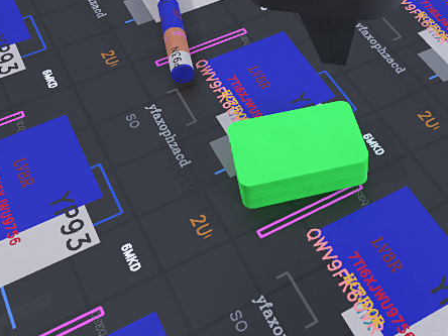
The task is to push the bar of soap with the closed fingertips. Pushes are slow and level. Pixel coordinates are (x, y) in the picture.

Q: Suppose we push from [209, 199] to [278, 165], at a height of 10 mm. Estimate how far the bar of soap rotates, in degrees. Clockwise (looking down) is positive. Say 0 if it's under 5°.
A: 0
